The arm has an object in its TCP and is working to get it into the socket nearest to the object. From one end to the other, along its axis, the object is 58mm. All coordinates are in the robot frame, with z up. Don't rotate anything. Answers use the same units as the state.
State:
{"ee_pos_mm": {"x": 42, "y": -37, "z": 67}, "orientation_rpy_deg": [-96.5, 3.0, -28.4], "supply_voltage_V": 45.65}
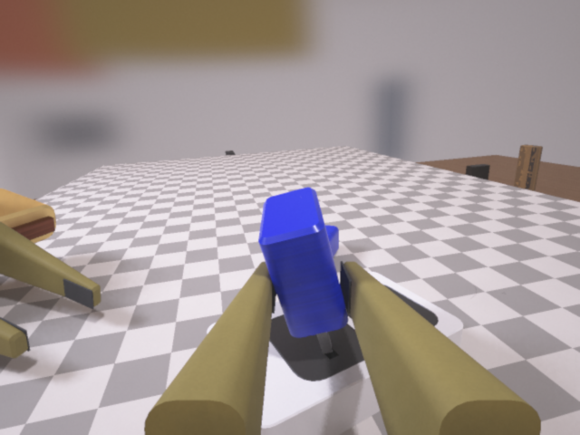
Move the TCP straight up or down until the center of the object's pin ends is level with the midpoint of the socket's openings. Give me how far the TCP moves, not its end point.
{"x": 0, "y": 0, "z": -2}
